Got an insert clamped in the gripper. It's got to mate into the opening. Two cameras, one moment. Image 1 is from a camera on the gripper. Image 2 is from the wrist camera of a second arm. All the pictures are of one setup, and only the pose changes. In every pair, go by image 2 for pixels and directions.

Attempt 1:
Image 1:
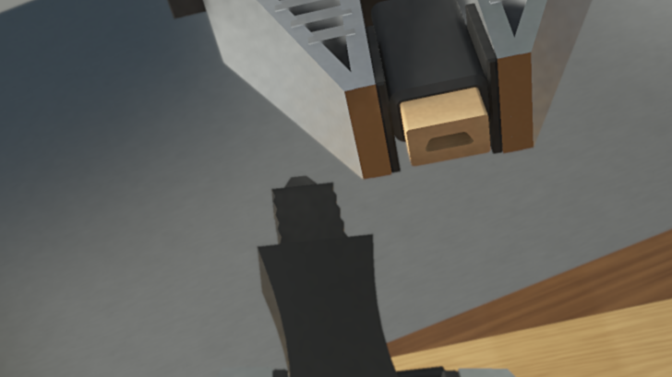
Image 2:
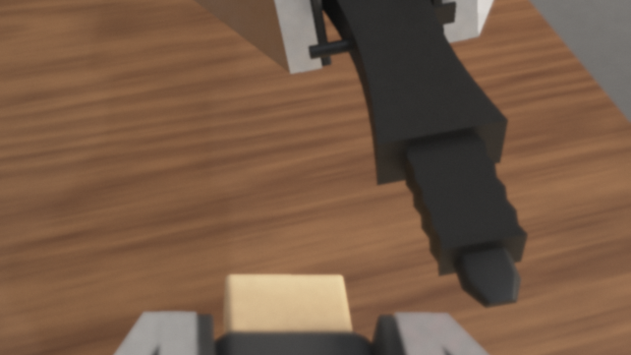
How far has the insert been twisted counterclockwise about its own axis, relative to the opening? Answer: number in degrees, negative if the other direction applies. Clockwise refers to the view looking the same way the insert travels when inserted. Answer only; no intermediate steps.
-10

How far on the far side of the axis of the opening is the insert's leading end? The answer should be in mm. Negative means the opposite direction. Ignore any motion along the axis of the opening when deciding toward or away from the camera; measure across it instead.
7.8

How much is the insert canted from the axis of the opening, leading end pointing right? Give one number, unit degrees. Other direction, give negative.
4

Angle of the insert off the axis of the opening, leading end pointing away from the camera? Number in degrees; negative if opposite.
7
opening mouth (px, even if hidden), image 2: [281, 297]
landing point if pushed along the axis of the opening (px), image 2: [502, 305]

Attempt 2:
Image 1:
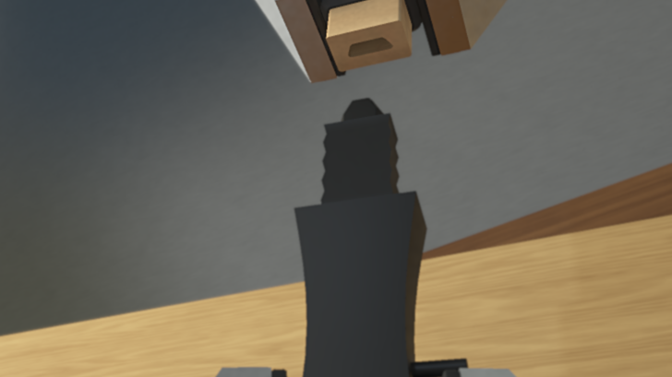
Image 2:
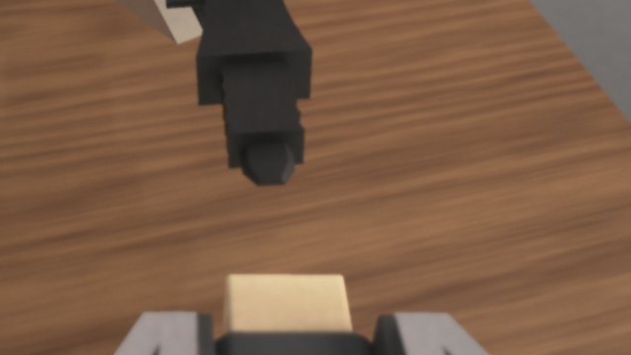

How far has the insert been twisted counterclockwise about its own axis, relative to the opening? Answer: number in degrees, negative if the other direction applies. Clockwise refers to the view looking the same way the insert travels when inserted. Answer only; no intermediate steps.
-3

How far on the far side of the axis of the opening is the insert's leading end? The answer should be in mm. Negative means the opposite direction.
-2.0

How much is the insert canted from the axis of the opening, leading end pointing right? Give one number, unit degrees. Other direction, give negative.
2

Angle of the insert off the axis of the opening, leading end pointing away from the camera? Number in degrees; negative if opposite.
-3
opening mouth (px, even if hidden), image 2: [281, 297]
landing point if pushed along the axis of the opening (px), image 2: [282, 284]

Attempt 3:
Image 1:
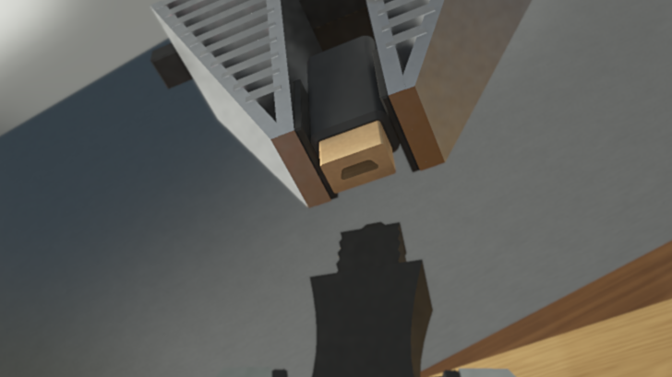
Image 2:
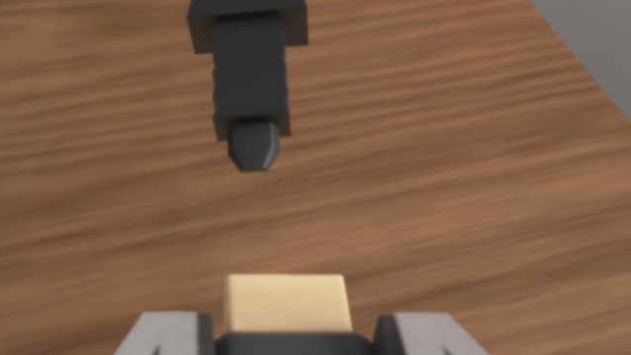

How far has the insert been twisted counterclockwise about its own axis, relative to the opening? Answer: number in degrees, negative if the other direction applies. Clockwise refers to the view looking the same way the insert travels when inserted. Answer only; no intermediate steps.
-9

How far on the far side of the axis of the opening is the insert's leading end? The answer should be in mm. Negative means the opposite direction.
-1.5

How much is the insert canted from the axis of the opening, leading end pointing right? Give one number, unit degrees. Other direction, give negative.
-3

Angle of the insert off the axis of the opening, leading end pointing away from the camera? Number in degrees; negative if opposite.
16
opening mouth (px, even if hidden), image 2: [281, 297]
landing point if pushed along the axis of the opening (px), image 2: [264, 288]

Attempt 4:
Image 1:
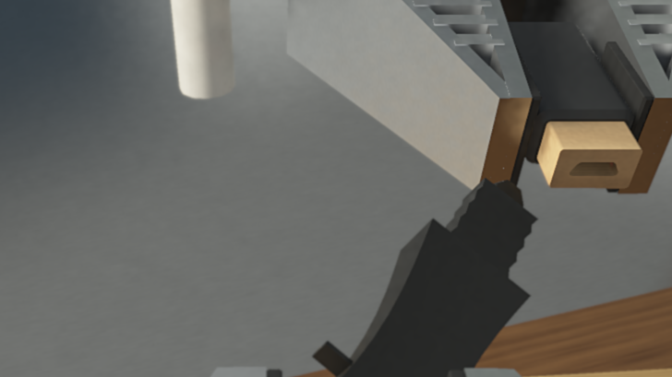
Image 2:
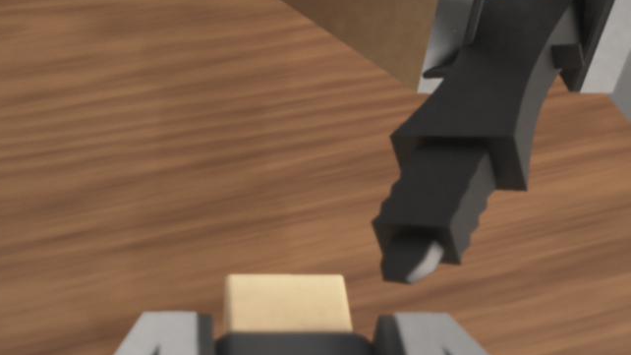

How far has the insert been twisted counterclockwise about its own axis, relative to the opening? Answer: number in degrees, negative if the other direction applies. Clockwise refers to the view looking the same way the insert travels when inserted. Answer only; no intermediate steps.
-25

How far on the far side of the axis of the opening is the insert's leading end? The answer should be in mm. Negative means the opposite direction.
3.6

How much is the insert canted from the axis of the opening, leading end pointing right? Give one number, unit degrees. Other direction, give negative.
-30
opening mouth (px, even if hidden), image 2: [281, 297]
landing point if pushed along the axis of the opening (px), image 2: [401, 302]

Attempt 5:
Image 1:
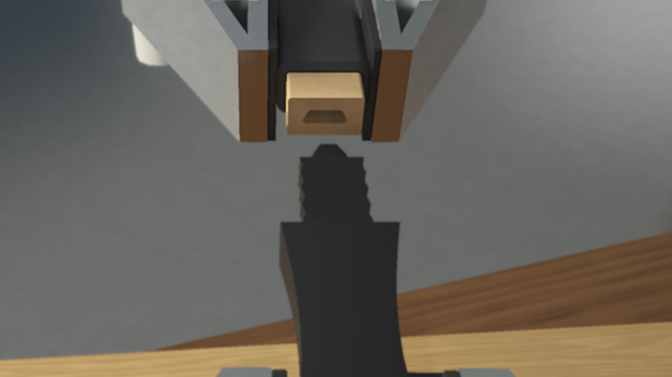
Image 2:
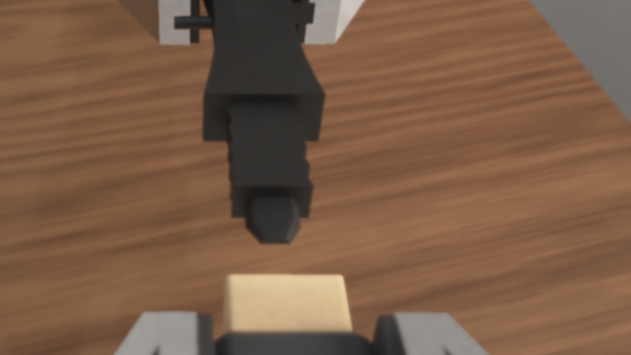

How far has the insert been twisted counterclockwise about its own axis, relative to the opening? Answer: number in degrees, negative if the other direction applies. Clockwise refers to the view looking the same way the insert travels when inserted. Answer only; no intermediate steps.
0

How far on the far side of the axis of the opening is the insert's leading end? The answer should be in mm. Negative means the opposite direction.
0.0

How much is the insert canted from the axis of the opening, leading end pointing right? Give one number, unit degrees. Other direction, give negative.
0

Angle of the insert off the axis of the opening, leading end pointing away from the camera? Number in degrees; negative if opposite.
0
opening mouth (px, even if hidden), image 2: [281, 297]
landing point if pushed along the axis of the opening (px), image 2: [281, 297]
